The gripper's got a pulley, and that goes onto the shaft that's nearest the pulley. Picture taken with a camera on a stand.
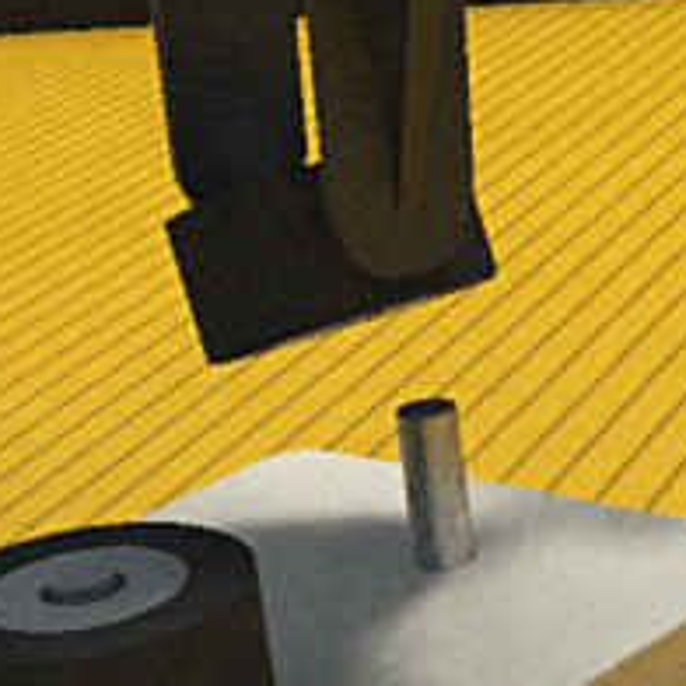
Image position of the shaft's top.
(425, 408)
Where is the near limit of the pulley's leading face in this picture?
(343, 321)
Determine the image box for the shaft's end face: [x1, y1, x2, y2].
[394, 397, 457, 418]
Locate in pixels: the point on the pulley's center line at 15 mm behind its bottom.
(322, 219)
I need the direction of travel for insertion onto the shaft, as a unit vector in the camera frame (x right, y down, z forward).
[0.14, 0.93, 0.34]
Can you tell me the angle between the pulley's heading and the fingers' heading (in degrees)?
20.5
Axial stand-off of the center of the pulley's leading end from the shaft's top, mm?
10.9 mm
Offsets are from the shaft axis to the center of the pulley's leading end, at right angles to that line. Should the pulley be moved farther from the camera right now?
No
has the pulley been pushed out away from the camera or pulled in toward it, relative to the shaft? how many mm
pushed out away from the camera, 9.0 mm
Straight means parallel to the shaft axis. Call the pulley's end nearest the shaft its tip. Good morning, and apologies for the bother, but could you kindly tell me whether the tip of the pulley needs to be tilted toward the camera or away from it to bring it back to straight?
Away
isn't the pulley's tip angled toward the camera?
yes
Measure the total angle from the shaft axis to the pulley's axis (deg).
20.2
